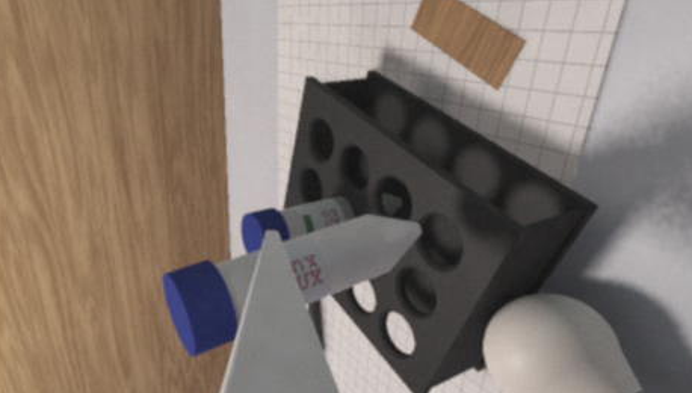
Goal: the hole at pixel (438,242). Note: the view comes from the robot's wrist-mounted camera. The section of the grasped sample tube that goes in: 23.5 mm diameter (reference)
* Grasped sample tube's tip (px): (415, 229)
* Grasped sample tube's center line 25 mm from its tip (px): (366, 247)
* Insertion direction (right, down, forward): [0.88, -0.24, 0.42]
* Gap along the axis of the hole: 21.2 mm
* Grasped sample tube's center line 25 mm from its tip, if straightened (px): (366, 243)
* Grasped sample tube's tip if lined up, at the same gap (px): (401, 254)
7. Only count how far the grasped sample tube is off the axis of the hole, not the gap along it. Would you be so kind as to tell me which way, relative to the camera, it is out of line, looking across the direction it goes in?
Toward the camera
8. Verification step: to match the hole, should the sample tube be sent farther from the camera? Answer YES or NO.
YES
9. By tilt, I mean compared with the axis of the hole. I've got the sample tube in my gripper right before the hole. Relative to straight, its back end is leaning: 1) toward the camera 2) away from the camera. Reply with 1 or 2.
2
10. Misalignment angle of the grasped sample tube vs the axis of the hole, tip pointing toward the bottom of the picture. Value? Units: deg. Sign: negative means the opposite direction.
-3
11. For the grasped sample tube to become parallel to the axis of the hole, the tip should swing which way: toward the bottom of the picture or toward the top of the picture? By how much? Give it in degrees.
Down, 3 degrees
